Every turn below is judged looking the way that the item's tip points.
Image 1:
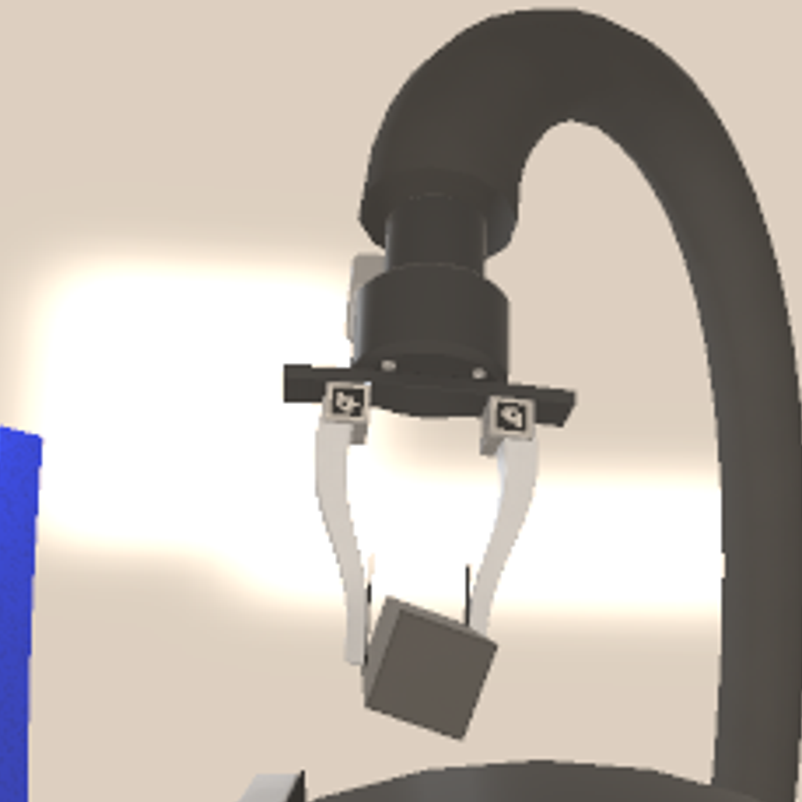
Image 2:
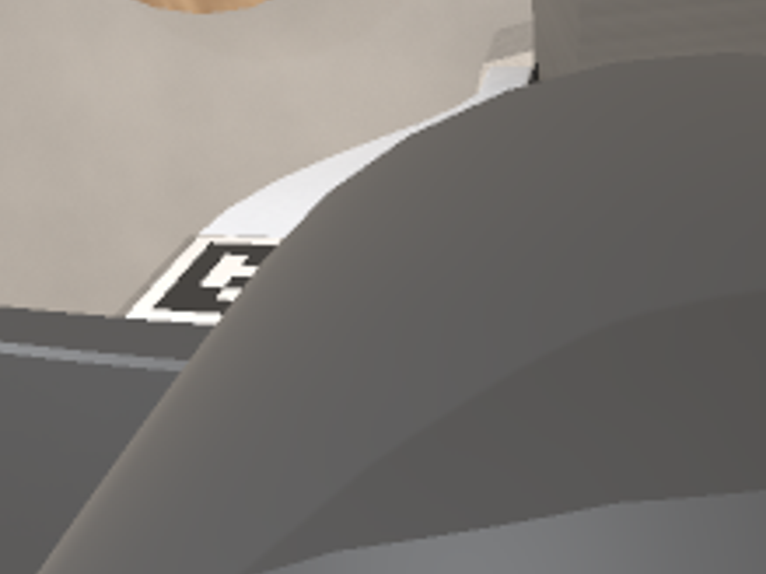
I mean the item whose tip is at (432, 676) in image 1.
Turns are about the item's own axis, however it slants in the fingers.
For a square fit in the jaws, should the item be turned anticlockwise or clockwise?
clockwise

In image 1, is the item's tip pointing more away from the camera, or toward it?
toward
